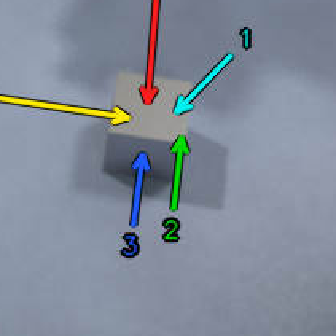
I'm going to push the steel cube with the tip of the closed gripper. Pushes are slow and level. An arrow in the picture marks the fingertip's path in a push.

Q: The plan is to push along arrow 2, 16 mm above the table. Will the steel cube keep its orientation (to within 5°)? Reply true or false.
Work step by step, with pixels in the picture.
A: The push goes from [173, 208] to [181, 138].
In the picture, it goes mostly up.
The center of mass is at [146, 127]. Projected to the push's height, it's at [147, 120].
The push's line passes right of the center of mass.
Pushing up, right of the center of mass, turns it counterclockwise.
Answer: false
